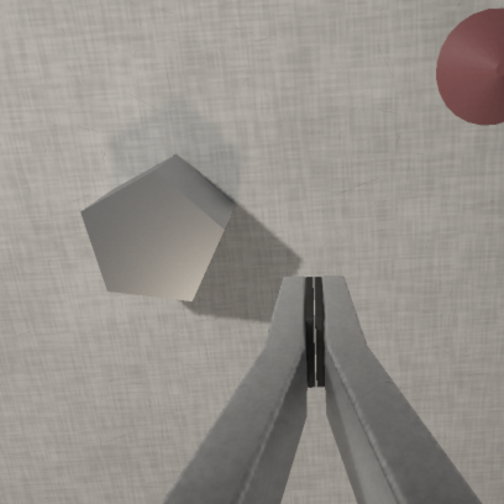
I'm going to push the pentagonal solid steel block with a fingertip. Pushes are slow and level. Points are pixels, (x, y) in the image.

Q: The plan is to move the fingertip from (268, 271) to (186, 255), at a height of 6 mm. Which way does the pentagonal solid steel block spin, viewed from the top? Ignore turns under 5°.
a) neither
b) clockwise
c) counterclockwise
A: b
